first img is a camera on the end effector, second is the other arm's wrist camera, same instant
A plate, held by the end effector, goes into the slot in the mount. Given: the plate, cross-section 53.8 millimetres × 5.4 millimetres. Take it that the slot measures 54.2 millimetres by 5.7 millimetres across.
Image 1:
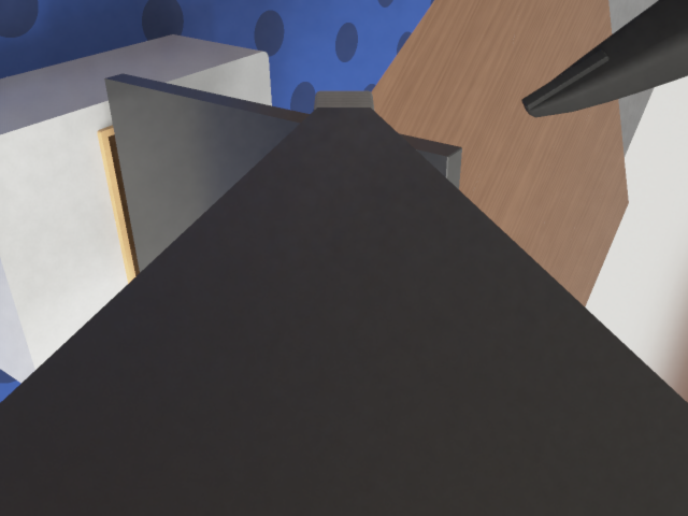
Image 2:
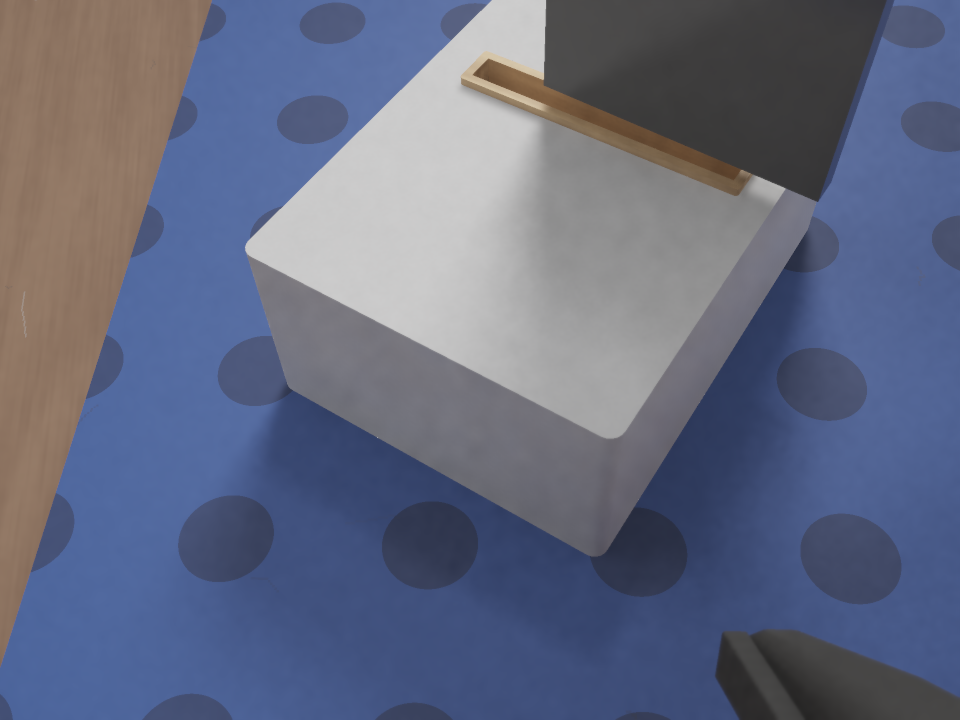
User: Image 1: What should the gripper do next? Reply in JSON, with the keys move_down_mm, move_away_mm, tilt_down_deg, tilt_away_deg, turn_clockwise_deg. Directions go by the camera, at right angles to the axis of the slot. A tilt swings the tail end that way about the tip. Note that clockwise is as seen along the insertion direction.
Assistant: {"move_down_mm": 11.4, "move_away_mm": 9.8, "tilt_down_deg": 1, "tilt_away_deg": 0, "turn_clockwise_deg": -1}
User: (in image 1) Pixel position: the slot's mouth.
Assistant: x=135, y=228
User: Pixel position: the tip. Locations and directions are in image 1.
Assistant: x=131, y=180
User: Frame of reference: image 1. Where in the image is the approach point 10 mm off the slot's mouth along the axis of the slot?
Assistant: x=160, y=238
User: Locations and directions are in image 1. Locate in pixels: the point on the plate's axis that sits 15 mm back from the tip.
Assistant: x=171, y=193
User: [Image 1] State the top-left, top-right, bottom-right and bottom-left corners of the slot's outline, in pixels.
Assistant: x=108, y=136, x=126, y=129, x=158, y=305, x=143, y=314
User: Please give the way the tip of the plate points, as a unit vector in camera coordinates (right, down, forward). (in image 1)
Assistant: [-0.82, -0.28, 0.51]
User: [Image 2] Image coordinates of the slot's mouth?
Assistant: x=604, y=116
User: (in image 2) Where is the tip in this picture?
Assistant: x=681, y=132
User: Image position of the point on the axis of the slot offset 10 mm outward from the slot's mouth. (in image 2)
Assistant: x=608, y=72
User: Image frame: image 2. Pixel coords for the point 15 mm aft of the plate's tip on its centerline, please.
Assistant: x=693, y=65
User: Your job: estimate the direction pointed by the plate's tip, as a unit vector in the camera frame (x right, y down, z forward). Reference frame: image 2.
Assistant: [0.03, 0.57, 0.82]
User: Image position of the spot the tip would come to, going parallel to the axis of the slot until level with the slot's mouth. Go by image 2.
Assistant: x=679, y=144
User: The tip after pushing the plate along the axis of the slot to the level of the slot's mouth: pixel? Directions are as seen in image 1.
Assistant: x=124, y=177
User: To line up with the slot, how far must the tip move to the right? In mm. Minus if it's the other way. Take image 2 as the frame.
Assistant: -14.0
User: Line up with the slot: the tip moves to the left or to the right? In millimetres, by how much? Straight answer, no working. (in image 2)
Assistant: Left, 14.0 mm
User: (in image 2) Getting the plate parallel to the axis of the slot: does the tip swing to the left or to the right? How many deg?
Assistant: 0°
